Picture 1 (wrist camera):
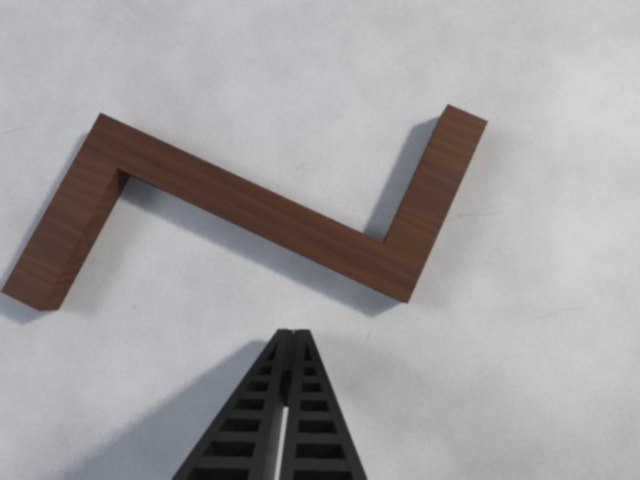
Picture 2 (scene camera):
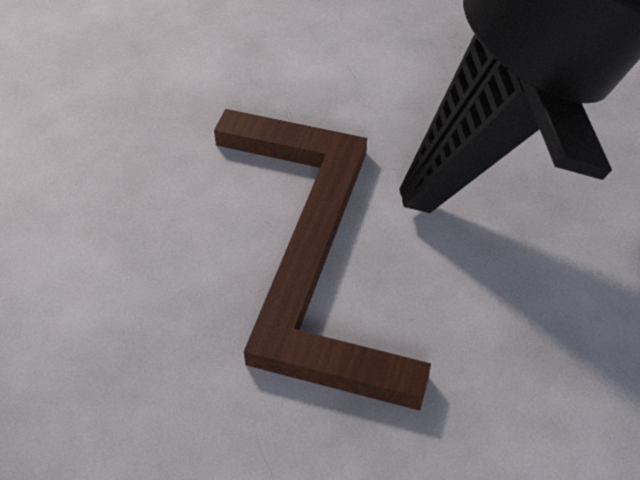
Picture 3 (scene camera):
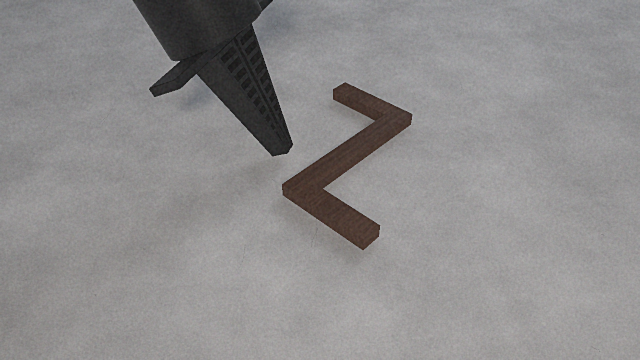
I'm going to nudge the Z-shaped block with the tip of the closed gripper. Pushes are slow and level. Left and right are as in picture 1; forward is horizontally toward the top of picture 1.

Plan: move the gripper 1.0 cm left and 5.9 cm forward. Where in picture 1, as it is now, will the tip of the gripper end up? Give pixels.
(268, 178)

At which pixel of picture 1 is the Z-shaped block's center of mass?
(251, 207)

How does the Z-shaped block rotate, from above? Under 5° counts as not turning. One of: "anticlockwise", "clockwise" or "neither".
anticlockwise
